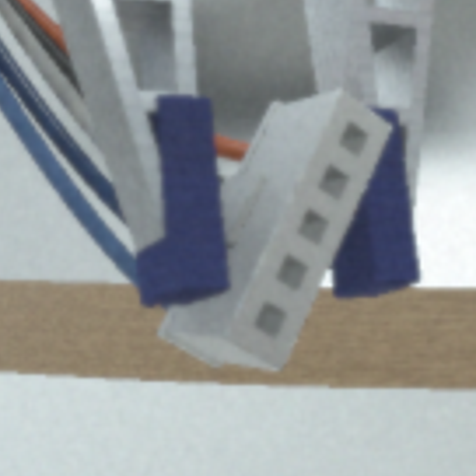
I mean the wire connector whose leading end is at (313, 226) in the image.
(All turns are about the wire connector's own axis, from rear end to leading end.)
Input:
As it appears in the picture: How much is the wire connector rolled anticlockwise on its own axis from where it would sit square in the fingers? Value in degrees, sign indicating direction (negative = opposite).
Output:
-30
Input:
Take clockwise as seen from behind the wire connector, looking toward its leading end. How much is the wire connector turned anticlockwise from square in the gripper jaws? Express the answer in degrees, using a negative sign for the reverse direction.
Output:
30
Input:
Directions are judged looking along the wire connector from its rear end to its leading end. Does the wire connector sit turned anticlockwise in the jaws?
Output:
Yes
